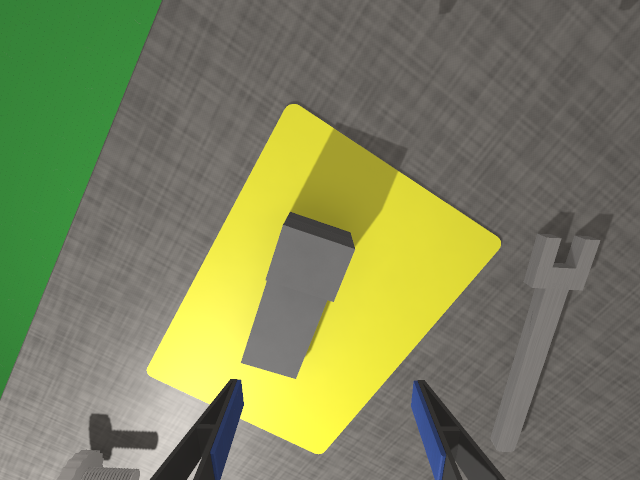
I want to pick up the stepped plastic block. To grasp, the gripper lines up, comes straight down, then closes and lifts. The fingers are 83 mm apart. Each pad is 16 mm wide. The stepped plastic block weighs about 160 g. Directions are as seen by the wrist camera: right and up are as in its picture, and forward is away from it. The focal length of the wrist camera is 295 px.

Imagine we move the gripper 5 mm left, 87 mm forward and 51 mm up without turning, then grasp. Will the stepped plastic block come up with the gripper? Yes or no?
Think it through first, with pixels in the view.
Open fingertips: (265, 270) and (370, 269)
Their height above the table: 21 mm
Way in: clear.
The fingers overlap it by 20 mm from their tips.
Width at the pads: 59 mm
Once gripped, the pads press on it about 10° from head-on.
Weight: about 160 g
Center of mass: (298, 288), 20 mm horizontally from the middle of where it's gripped
The pads can hold that.
Answer: Yes
